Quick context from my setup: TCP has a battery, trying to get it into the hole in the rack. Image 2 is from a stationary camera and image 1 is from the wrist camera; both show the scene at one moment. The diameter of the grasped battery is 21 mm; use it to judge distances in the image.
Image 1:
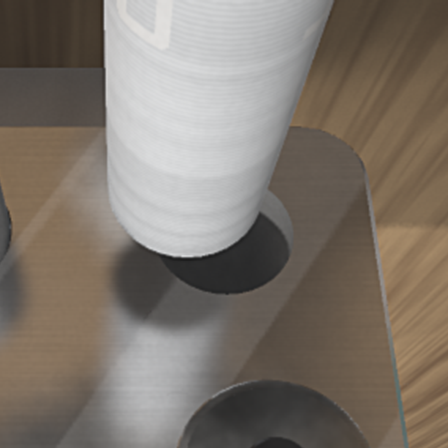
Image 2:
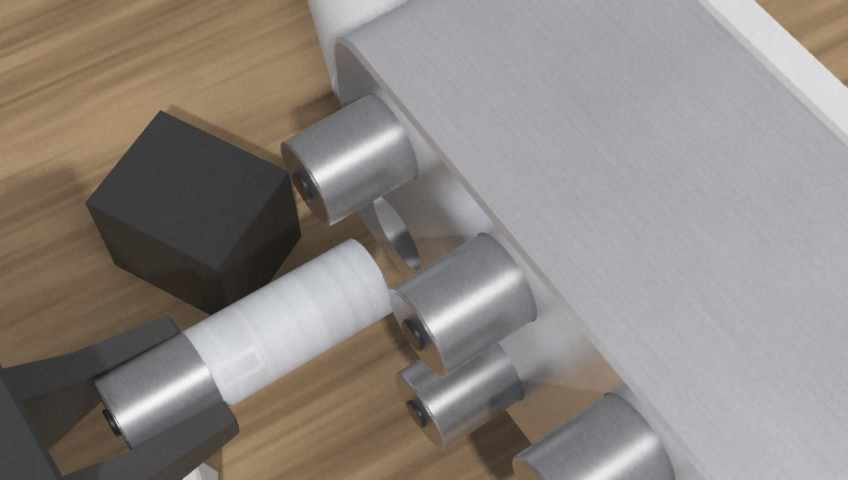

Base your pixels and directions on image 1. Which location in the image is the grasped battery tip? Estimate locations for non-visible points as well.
(184, 189)

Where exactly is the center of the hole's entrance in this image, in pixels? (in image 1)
(223, 232)

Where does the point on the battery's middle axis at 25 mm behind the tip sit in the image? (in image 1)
(206, 51)

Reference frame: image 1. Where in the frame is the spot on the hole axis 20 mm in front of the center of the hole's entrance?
(245, 145)

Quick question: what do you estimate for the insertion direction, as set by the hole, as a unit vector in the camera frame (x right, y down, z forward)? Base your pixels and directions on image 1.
[0.00, 0.35, 0.94]

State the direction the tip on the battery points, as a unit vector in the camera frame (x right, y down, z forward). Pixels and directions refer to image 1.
[0.00, 0.31, 0.95]

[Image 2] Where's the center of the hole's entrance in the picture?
(396, 232)

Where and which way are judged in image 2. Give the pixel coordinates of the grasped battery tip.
(371, 275)

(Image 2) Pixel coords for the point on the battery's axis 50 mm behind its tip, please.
(191, 377)

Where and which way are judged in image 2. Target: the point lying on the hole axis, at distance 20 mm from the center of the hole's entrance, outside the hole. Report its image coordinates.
(329, 272)

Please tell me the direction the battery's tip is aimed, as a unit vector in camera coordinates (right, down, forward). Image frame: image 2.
[0.83, -0.47, 0.31]

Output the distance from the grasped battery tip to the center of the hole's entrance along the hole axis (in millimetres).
12.2 mm

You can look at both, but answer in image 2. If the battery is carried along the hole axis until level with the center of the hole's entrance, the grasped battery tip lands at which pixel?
(412, 250)

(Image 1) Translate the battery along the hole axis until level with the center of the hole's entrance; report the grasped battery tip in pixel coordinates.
(177, 238)

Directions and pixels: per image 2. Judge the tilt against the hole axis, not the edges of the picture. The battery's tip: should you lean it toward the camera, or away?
toward

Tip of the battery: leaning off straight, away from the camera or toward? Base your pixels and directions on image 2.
Away

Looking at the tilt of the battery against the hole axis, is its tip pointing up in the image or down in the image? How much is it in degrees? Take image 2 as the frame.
down, 1°

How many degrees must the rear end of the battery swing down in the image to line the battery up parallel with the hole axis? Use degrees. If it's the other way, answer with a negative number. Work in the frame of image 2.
+1

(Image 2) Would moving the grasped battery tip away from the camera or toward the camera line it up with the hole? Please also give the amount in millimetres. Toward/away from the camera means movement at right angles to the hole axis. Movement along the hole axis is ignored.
away, 4.0 mm

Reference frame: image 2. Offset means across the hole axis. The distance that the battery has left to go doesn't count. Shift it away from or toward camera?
Away

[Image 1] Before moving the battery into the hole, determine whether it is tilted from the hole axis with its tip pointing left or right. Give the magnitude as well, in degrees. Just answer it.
left, 1°

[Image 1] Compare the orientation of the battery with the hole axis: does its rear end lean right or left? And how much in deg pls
right, 1°
